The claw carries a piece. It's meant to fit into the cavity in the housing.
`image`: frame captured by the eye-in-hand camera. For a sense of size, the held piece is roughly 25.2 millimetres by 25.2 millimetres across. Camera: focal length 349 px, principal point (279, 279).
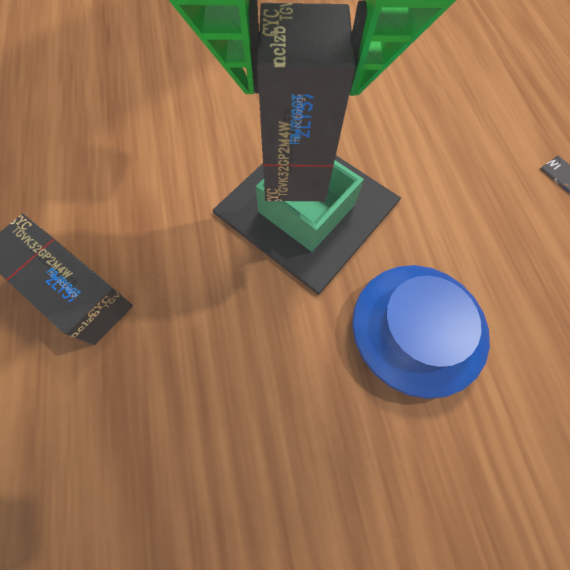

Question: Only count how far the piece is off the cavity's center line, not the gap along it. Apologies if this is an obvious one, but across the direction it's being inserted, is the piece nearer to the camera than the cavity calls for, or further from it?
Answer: nearer
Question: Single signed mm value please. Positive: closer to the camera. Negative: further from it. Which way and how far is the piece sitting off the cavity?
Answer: 9.4
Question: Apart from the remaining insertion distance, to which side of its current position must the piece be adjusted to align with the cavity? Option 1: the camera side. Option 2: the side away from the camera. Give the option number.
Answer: 2
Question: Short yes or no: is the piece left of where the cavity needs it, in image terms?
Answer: Yes
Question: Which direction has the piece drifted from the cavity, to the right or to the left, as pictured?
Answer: It has drifted to the left.
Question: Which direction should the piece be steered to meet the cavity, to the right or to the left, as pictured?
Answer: It should be steered to the right.
